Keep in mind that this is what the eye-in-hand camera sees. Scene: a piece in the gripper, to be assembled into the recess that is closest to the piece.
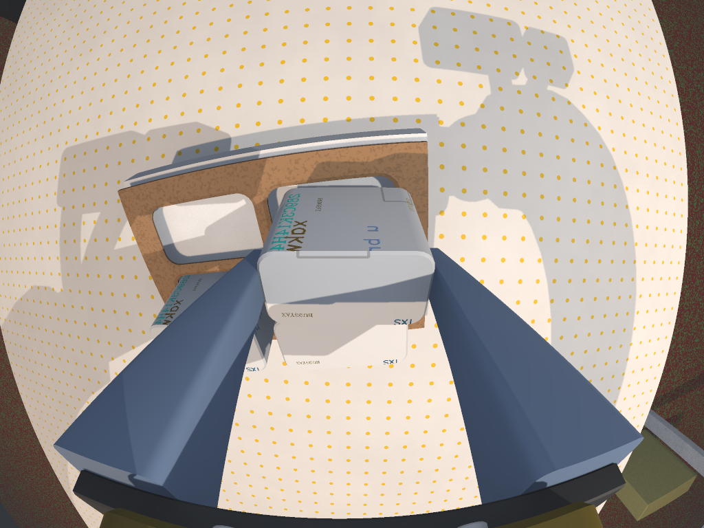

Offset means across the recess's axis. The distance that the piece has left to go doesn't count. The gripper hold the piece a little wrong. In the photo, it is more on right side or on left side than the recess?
Right side
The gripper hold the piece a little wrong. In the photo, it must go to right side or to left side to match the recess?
Left side
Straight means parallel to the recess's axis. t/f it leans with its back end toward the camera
false
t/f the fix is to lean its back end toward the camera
true
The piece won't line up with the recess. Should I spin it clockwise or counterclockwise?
Spin it 6° counterclockwise.
